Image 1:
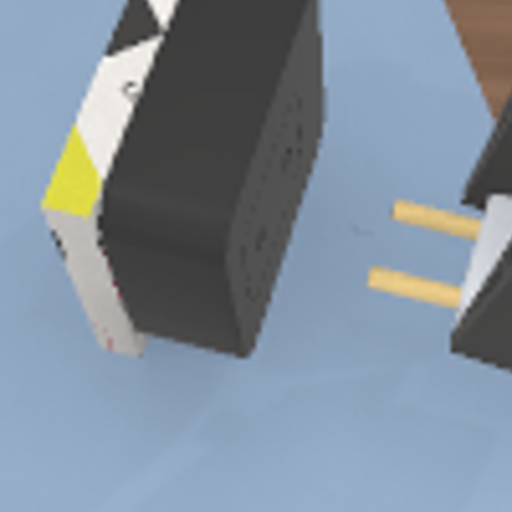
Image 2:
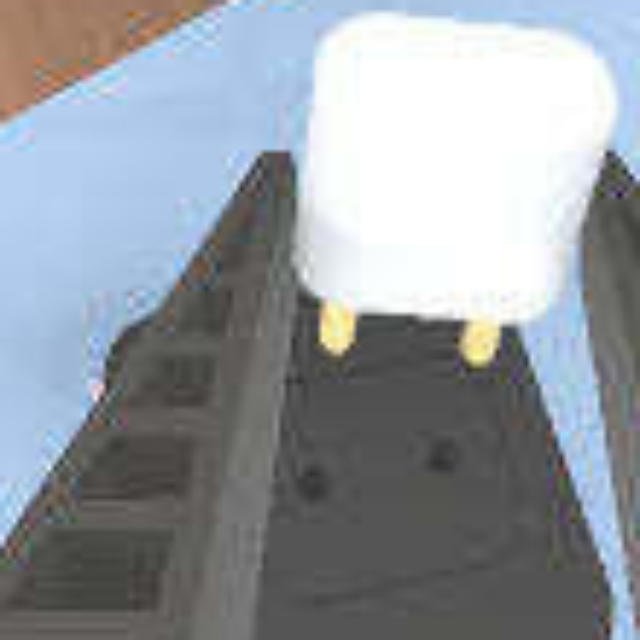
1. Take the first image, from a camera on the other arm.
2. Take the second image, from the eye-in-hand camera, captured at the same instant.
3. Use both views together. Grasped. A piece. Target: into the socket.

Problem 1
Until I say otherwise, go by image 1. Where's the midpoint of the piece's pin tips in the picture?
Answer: (381,241)
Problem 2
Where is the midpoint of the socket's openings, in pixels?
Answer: (274,198)
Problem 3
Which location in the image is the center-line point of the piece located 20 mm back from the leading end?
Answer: (477,265)
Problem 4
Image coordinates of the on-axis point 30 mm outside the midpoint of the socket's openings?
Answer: (417,231)
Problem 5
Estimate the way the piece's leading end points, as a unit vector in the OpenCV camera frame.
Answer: [-0.97, -0.24, 0.07]
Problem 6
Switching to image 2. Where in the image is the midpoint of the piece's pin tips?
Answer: (406,345)
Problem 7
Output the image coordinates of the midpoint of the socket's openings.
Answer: (380,470)
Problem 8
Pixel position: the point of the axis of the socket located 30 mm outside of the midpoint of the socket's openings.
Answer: (405,344)
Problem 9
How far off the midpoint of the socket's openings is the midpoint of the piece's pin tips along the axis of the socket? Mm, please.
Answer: 23.1 mm
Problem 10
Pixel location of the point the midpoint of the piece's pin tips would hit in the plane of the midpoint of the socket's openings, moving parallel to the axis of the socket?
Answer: (386,439)
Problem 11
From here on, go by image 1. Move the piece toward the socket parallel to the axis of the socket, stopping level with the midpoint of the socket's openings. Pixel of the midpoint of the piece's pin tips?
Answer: (272,216)
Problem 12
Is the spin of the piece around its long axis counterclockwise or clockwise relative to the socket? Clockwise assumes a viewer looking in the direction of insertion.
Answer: clockwise
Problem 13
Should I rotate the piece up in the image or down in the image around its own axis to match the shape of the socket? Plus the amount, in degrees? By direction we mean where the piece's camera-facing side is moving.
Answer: down, 15°
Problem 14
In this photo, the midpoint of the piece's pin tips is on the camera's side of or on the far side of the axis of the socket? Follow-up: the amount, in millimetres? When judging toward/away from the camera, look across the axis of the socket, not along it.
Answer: far side, 2.7 mm
